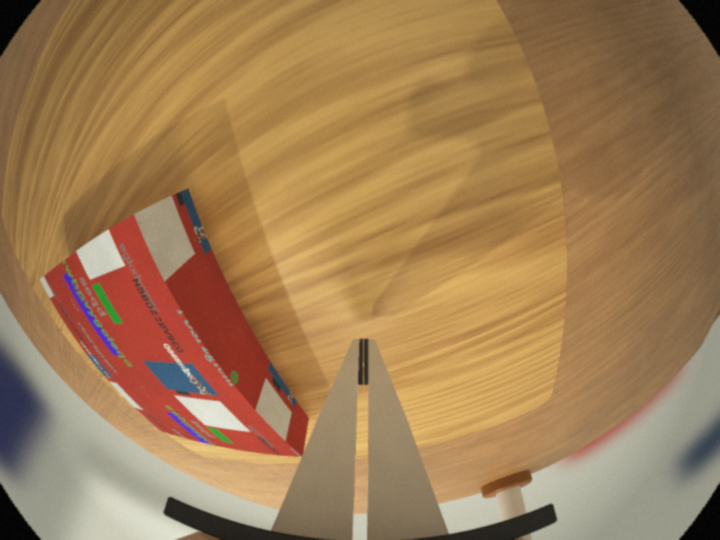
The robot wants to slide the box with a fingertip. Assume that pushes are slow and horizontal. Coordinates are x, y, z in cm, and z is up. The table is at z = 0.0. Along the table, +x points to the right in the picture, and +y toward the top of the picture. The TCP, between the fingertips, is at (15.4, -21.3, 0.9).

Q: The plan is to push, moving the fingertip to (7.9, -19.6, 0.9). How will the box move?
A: It slides, and turns counterclockwise by about 15° (seen from above).
